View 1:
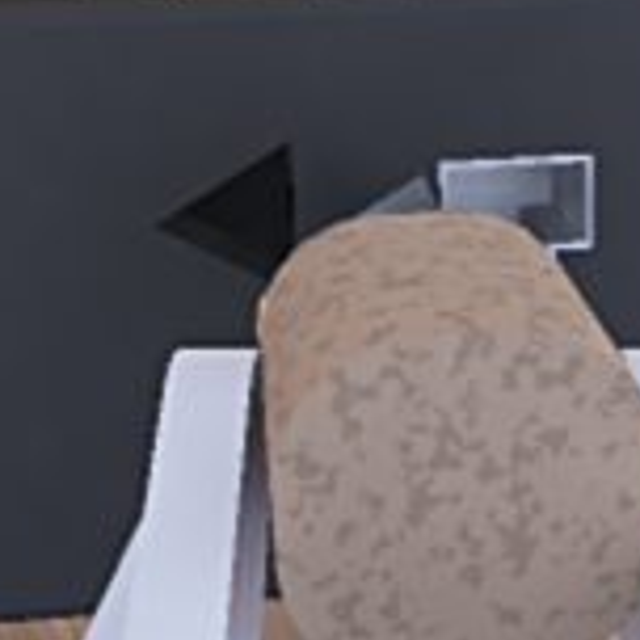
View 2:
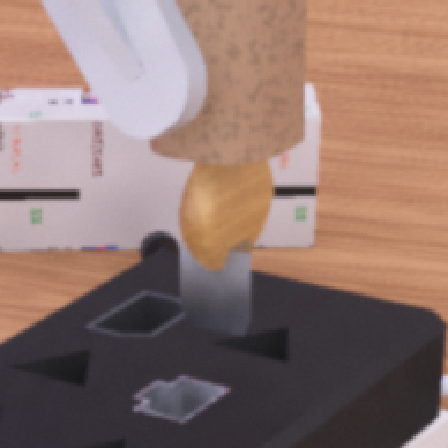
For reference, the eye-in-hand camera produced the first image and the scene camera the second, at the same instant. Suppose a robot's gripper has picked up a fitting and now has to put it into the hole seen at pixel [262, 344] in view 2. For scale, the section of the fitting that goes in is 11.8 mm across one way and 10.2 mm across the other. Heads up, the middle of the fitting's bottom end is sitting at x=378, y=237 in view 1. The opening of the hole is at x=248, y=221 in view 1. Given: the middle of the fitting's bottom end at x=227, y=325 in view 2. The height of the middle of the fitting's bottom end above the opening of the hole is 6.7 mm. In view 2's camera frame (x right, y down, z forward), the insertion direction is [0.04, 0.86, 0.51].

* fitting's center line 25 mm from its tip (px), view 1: x=413, y=343
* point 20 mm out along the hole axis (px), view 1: x=255, y=285
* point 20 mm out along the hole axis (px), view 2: x=268, y=218
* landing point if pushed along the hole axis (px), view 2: x=225, y=367
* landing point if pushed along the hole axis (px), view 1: x=370, y=218
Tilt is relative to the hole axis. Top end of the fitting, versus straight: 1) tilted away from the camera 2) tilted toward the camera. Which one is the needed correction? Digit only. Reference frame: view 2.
2
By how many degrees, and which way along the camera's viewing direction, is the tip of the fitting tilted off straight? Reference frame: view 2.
2° toward the camera
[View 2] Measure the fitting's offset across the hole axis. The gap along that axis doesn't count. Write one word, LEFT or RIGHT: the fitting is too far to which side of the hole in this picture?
LEFT
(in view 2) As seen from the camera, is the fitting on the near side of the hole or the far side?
near
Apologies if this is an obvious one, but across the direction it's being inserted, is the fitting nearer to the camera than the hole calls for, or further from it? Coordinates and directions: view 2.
nearer
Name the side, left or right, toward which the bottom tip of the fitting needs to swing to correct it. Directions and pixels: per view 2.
left
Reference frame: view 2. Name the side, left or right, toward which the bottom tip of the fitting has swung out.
right
